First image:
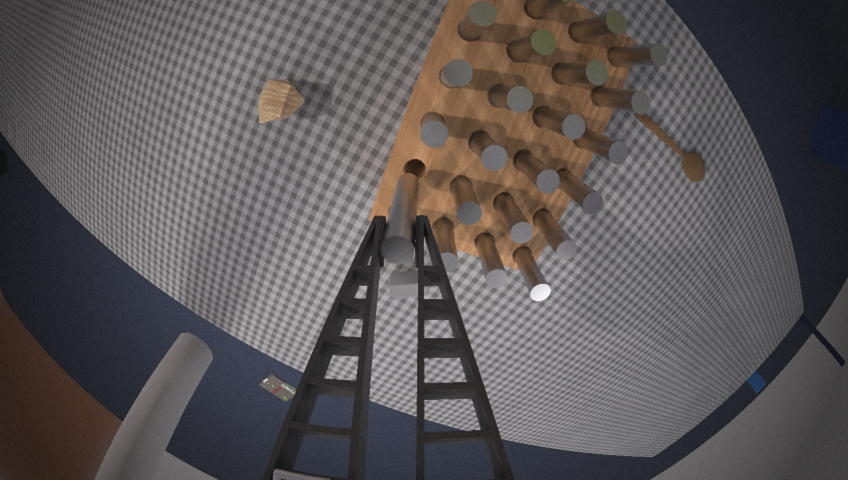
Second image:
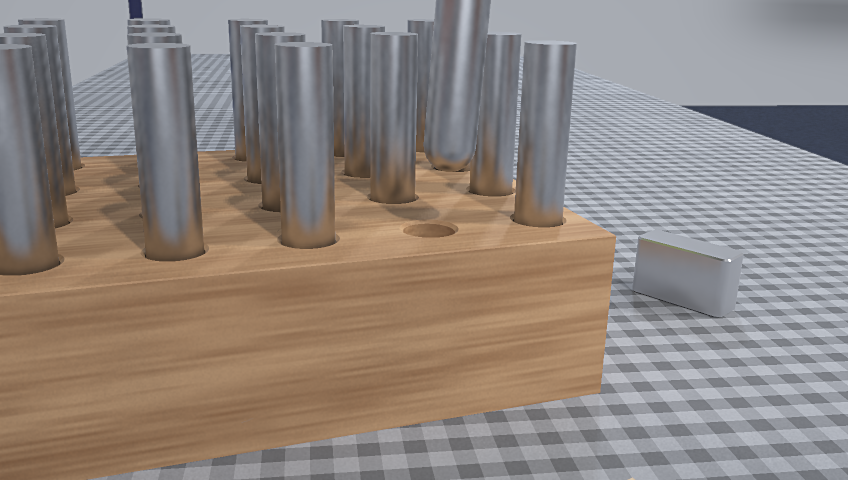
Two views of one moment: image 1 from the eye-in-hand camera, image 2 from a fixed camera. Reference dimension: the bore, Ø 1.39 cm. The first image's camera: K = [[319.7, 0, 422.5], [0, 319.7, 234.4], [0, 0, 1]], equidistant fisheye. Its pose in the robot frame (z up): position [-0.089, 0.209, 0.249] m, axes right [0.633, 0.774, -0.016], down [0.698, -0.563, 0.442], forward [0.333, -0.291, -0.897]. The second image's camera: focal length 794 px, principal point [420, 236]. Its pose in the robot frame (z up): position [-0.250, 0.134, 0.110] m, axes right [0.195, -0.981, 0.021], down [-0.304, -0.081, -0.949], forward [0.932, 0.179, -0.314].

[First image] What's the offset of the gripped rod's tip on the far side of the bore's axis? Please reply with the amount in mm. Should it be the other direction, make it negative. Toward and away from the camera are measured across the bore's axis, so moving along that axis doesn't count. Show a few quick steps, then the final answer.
The first image: tip at [408, 180], bore at [415, 169]
The second image: tip at [447, 171], bore at [428, 228]
Let g be the gap along the axis, d the offset away from the first image's camera, and s the offset to the right in the first image
s ≈ -3.0 mm
In the first image it looks 7.1 mm out along the axis: 0.25 g + 0.97 d + 0.03 s = 7.1
In the second image it looks 14.8 mm out along the axis: 0.95 g + 0.15 d + 0.26 s = 14.8
Solving: g = 15.9 mm, d = 3.3 mm
Answer: 3.3

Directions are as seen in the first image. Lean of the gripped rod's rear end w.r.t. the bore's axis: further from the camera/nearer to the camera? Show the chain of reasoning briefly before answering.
Tip at [408, 180]
50 mm back along its center line: [402, 219]
If it were straight, that would be at [402, 211]
The difference has a component of 7.9 px further from the camera
At about 1.98 px/mm, that's 7.9 / 1.98 = 4.0 mm
Its rear end leans asin(4.0 / 50) = 5° that way, so its tip points nearer to the camera
Answer: further

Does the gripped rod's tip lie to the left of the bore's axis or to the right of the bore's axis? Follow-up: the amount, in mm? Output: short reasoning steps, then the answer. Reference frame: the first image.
Tip at [408, 180], bore at [415, 169]
Gap along the axis ≈ 15.8 mm
Pushed straight in, it lands at [410, 173]
Its miss has a component of 4.5 px to the left
Scale that way ≈ 1.54 px/mm
Offset = 4.5 / 1.54 = 2.9 mm
Answer: left, 2.9 mm

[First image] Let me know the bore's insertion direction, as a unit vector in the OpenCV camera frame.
[0.02, -0.44, 0.90]

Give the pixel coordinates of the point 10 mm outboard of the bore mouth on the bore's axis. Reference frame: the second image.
[429, 191]

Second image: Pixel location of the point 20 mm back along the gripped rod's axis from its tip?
[454, 92]

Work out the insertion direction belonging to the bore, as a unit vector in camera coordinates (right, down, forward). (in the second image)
[-0.02, 0.95, 0.31]

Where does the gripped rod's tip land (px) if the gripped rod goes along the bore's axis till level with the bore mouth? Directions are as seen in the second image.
[445, 229]

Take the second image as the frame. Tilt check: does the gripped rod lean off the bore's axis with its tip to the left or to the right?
left
